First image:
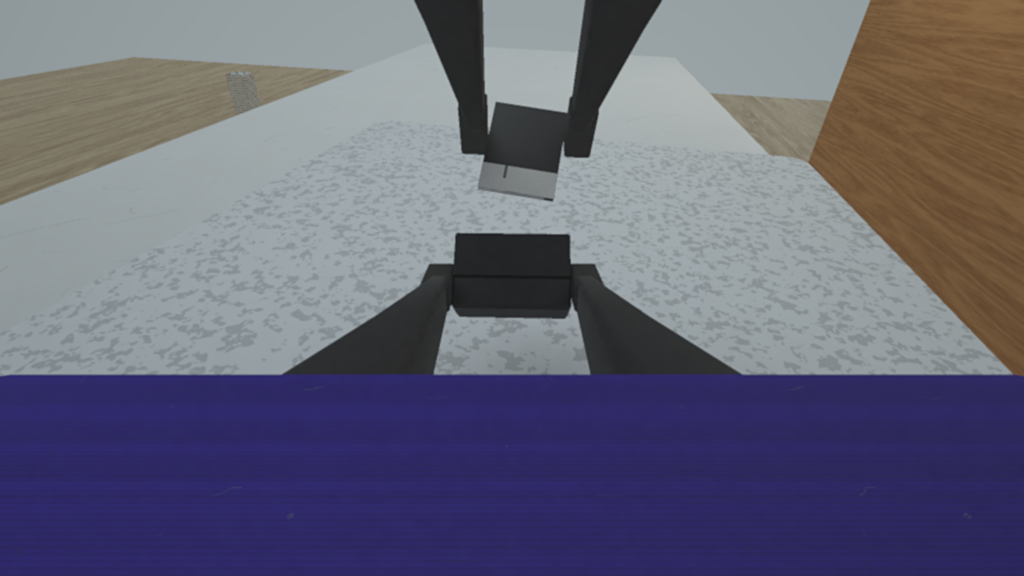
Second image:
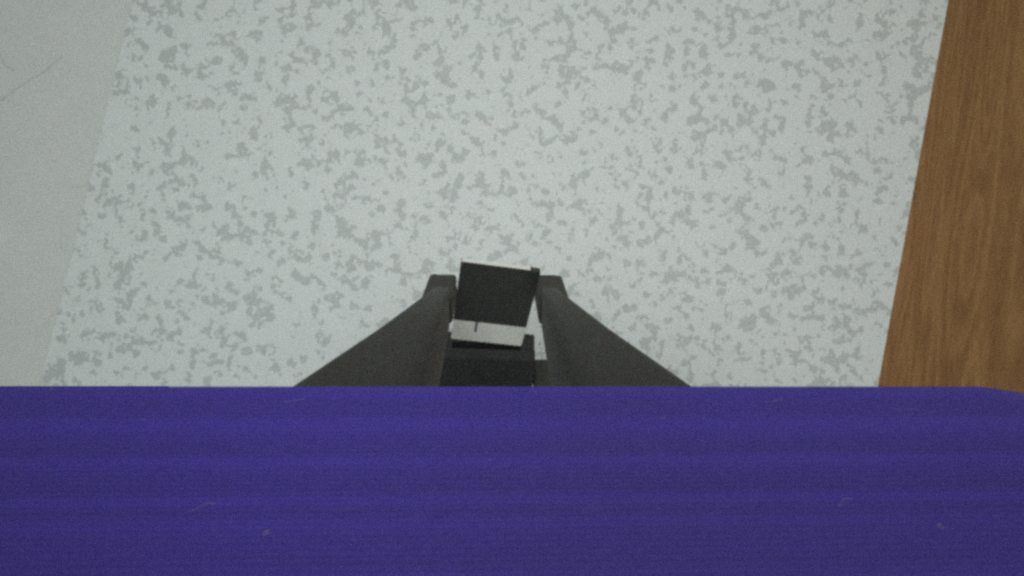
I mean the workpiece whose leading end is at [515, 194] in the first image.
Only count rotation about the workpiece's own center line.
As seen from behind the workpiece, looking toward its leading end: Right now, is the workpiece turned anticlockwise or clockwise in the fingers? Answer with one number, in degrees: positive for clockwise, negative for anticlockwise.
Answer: 0
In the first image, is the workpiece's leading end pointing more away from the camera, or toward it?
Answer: toward
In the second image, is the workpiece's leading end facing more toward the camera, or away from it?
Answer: away
